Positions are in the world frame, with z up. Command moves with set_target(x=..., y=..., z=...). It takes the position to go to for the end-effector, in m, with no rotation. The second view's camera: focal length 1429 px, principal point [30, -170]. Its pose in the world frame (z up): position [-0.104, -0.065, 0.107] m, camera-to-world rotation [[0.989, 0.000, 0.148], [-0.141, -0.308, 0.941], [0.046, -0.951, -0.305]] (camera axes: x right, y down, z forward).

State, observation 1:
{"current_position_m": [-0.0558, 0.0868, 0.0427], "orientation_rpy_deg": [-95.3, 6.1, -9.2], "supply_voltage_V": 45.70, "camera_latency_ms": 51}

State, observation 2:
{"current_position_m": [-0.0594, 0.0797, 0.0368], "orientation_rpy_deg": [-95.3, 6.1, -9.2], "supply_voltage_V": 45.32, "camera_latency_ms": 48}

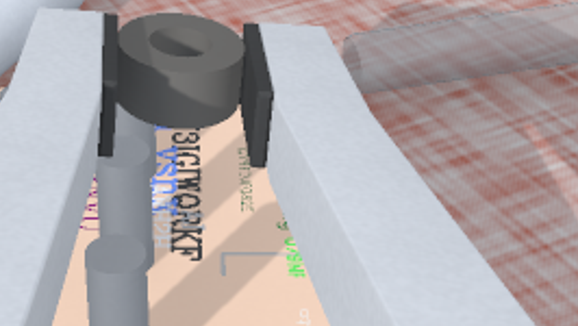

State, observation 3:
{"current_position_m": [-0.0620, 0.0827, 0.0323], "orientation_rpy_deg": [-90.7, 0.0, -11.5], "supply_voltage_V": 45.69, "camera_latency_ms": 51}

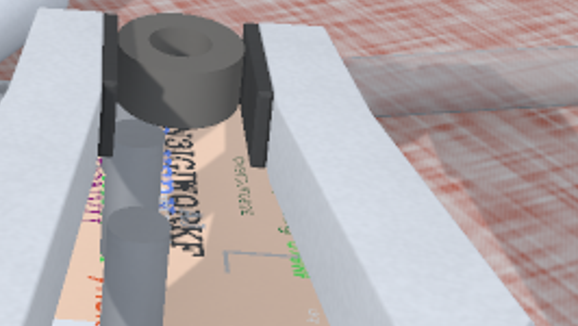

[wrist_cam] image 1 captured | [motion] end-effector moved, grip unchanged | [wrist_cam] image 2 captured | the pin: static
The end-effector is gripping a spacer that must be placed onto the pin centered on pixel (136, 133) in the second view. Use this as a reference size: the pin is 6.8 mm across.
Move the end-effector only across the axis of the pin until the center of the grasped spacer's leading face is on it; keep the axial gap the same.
set_target(x=-0.0656, y=0.0856, z=0.0323)
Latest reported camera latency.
51 ms
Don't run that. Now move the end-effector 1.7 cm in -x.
set_target(x=-0.0790, y=0.0827, z=0.0323)
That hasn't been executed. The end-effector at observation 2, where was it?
[-0.0594, 0.0797, 0.0368]
